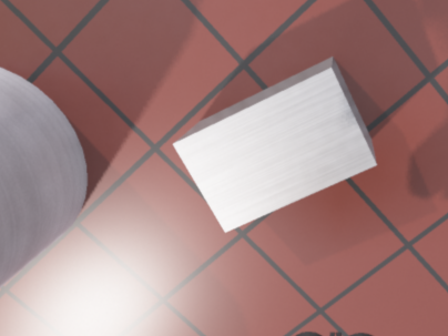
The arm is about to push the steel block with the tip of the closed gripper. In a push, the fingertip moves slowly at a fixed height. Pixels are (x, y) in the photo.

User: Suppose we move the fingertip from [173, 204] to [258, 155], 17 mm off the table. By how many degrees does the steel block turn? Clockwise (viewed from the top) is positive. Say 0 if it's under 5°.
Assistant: 0
